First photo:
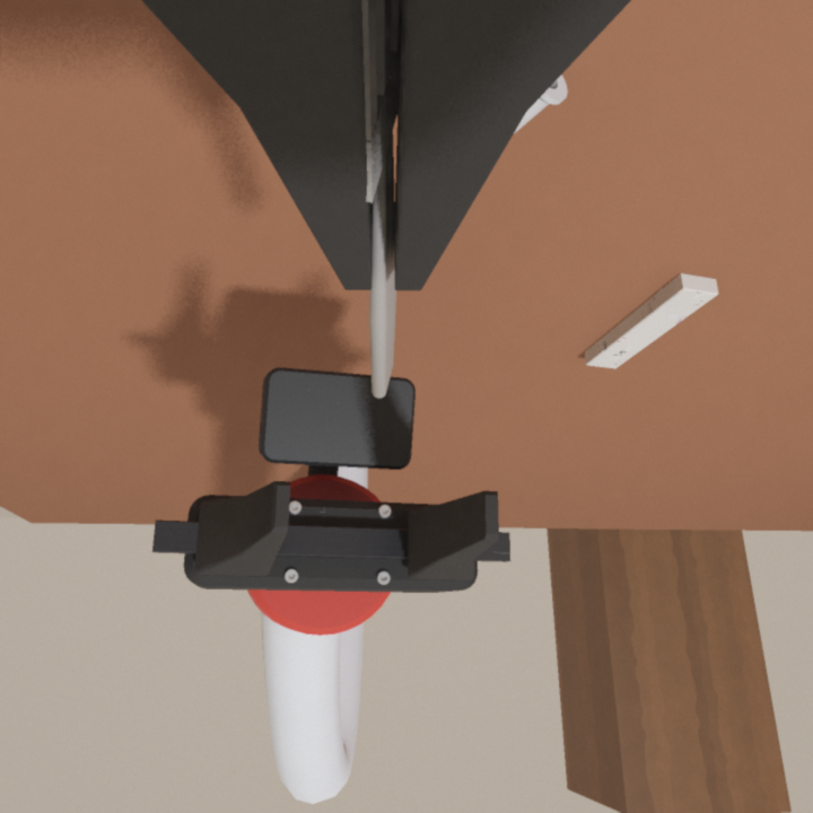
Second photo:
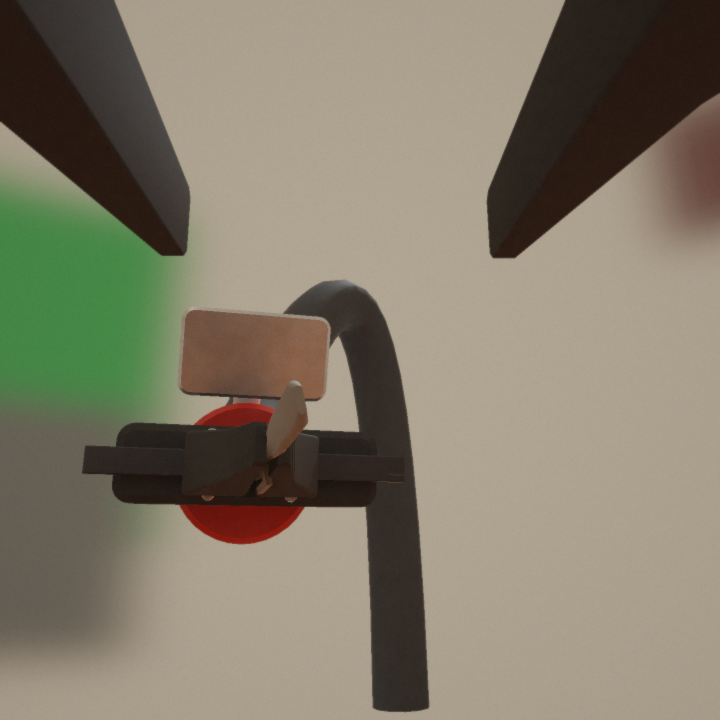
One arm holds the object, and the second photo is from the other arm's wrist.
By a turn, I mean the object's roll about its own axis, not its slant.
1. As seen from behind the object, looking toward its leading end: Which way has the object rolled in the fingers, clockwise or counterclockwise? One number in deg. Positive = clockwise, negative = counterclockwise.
13
